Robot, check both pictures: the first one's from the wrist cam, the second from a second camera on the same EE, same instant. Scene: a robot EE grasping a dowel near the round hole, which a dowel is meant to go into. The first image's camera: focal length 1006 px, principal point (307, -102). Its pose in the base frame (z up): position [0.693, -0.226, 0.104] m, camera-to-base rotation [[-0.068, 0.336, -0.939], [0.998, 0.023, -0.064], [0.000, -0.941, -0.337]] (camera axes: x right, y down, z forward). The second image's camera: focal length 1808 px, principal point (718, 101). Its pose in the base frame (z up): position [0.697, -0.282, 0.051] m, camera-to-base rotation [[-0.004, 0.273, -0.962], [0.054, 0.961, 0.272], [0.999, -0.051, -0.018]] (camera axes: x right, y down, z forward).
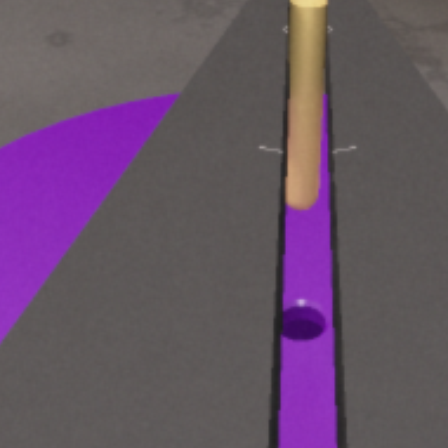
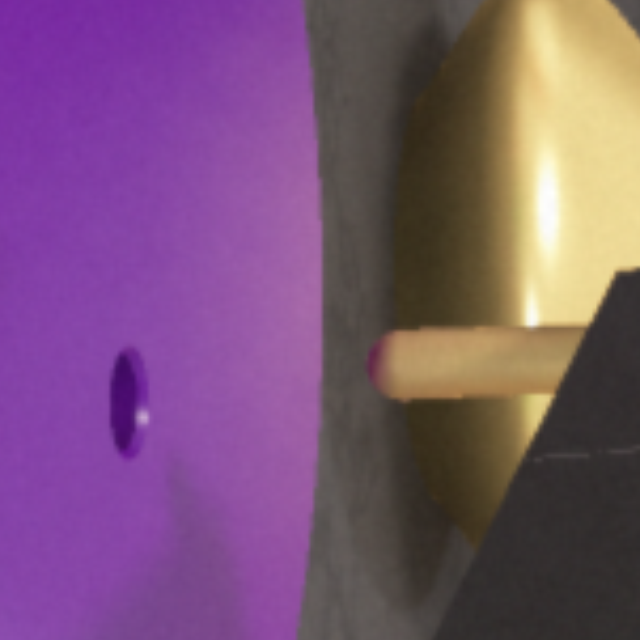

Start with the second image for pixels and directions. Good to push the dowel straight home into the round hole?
Not yet. Swing the dowel's tail end 4 degrees to the near side, pivoting on its tip. Move the dowel 1.6 mm toward the bottom of the picture and 2.7 mm to the near side. Then slide it straight in.
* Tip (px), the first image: (300, 207)
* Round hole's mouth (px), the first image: (301, 319)
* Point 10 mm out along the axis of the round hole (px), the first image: (301, 255)
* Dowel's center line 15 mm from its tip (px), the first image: (304, 99)
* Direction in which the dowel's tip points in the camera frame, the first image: [-0.04, 0.96, 0.28]
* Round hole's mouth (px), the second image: (129, 402)
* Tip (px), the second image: (367, 366)
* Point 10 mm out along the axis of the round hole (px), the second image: (284, 395)
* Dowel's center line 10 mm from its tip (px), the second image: (520, 360)
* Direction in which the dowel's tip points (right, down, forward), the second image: [-1.00, 0.03, -0.05]
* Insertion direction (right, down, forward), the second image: [-1.00, 0.05, 0.02]
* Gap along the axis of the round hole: 14.8 mm
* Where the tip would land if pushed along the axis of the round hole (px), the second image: (143, 376)
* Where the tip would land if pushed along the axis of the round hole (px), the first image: (300, 302)
